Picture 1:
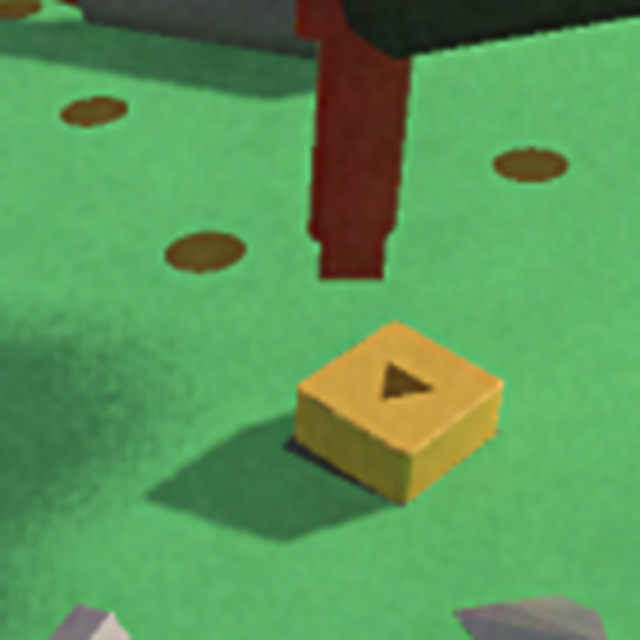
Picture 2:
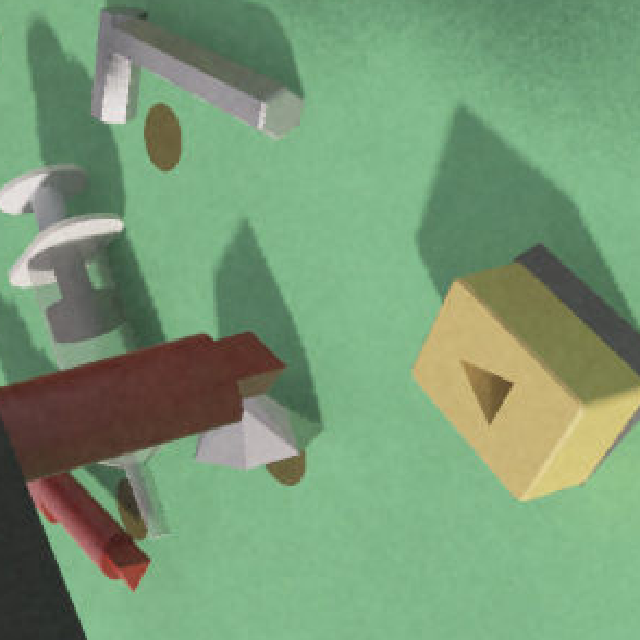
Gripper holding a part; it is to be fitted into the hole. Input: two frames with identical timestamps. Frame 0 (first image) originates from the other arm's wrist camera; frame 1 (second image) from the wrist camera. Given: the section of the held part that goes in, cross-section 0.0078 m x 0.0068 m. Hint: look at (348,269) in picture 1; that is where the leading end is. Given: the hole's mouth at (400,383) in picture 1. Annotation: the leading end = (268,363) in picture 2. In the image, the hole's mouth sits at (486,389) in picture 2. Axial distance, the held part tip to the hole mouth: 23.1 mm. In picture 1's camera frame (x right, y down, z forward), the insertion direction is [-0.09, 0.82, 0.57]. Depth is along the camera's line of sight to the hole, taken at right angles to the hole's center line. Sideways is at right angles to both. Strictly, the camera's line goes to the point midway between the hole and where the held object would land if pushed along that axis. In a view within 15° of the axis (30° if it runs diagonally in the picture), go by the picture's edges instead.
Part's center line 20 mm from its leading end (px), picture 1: (360,128)
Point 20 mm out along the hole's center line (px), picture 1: (412,259)
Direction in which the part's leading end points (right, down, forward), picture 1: [-0.10, 0.80, 0.59]
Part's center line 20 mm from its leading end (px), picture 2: (115,405)
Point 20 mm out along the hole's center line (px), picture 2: (340,433)
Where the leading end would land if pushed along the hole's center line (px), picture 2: (431,317)
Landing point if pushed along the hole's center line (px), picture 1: (339,416)
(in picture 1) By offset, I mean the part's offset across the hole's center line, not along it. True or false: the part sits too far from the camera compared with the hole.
False
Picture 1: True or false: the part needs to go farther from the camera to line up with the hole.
True
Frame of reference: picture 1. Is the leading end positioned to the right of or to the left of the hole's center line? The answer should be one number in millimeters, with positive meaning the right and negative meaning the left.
-7.5
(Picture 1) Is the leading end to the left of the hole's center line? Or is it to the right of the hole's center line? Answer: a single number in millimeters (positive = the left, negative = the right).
7.5
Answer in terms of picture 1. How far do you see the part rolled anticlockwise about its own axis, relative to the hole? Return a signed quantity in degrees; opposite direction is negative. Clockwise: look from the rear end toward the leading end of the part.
-15
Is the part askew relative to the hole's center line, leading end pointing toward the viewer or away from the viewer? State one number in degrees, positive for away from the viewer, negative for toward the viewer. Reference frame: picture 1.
2
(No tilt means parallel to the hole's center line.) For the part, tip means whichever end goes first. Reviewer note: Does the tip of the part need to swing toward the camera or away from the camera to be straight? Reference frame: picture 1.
The tip needs to swing 2° toward the camera.
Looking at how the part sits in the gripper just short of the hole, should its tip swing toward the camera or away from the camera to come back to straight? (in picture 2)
Its tip should swing 2° away from the camera.
